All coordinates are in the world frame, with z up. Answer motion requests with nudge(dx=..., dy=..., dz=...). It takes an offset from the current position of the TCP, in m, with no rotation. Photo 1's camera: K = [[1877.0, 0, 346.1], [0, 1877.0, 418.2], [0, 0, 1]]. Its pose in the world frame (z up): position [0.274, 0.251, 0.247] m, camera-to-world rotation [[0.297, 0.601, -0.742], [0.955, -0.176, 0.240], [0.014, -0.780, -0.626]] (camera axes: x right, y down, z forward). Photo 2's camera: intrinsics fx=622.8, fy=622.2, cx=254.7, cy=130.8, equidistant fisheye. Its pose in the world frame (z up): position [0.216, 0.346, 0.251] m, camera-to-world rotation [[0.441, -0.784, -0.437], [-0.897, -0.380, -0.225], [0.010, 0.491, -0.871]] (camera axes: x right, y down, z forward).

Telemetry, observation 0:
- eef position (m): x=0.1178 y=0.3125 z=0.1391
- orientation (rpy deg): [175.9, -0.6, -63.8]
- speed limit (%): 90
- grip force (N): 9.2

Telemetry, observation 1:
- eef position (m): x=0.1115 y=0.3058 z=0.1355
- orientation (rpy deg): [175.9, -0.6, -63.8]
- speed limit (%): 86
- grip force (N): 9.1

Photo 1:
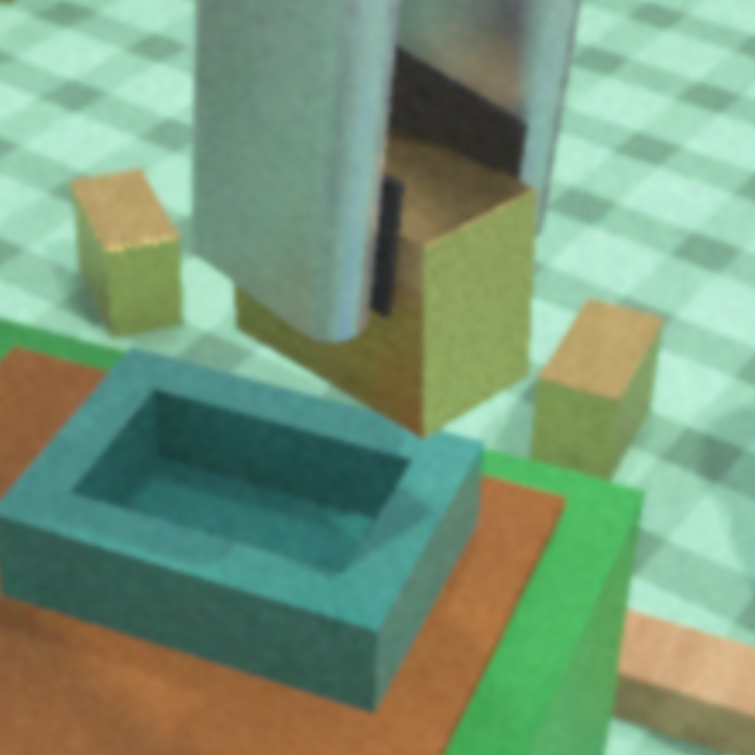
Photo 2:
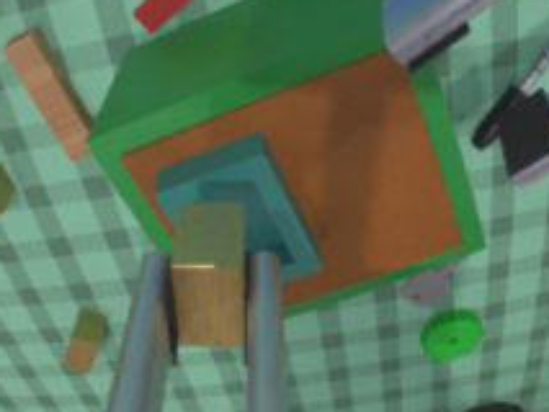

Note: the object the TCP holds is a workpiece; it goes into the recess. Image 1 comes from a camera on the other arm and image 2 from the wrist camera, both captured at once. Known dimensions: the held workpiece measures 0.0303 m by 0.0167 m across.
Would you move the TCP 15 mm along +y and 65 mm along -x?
nudge(dx=-0.0650, dy=0.0150, dz=0.0000)
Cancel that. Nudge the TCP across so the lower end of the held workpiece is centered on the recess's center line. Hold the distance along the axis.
nudge(dx=-0.0110, dy=-0.0134, dz=0.0000)
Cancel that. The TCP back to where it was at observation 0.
nudge(dx=0.0063, dy=0.0067, dz=0.0036)
